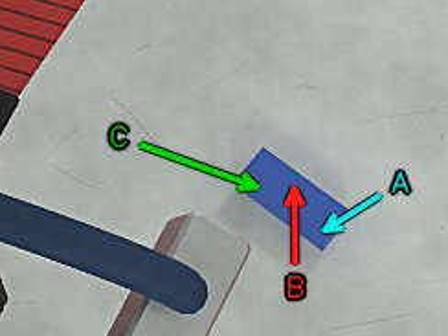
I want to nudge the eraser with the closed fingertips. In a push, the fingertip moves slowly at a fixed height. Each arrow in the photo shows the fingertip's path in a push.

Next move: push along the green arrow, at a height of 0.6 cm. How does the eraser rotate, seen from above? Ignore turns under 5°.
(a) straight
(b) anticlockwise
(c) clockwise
a
